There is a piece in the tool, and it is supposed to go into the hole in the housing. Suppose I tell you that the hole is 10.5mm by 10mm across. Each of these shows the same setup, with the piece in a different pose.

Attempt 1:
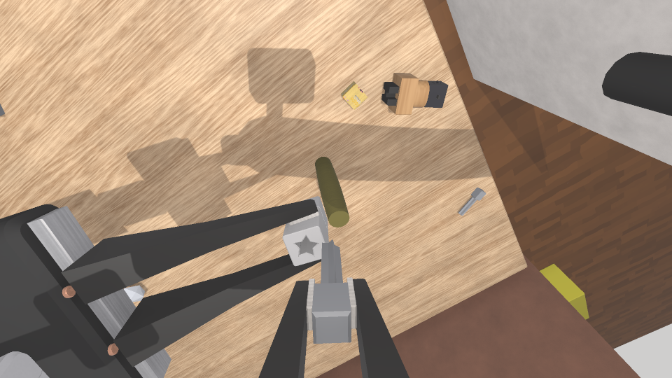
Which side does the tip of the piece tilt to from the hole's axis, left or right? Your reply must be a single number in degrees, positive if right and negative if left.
1
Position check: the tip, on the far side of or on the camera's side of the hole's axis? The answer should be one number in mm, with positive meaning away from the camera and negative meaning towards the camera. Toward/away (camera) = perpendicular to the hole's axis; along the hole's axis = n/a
-1.0
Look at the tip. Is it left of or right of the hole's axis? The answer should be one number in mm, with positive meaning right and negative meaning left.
10.8
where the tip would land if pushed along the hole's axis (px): [329, 245]

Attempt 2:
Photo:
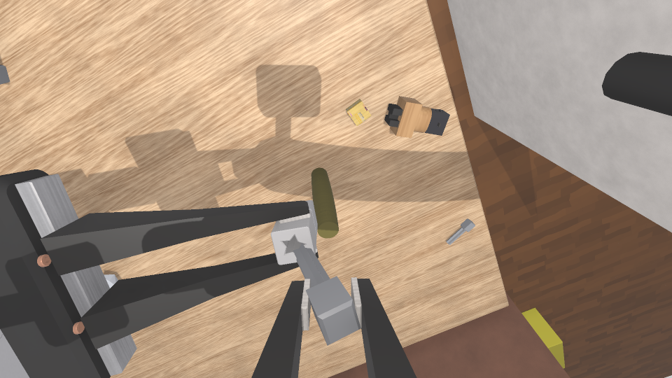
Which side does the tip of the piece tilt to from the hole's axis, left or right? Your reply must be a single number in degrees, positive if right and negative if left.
-17
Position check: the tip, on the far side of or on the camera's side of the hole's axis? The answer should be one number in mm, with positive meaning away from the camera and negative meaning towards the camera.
0.3
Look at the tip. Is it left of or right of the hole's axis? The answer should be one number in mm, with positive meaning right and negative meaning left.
4.4
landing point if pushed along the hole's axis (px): [302, 248]

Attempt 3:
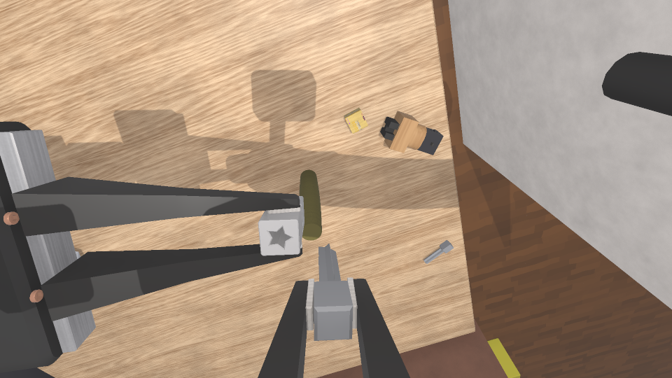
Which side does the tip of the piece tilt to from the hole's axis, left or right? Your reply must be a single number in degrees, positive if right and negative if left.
-1
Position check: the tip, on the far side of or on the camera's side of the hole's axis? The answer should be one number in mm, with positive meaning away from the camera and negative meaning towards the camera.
3.4
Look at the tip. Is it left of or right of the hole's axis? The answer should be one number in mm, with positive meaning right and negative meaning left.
21.7
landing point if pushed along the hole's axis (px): [326, 251]

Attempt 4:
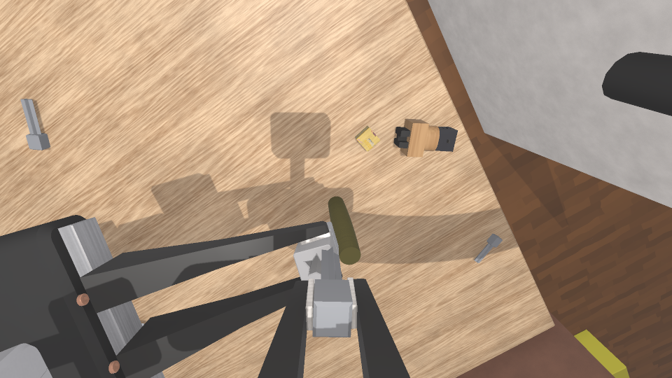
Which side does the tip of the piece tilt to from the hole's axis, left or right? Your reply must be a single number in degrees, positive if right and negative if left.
-2
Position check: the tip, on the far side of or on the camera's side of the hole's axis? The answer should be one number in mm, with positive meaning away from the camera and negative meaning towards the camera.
-6.1
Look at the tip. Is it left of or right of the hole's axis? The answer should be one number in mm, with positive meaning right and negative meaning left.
5.4
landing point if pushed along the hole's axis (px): [329, 254]
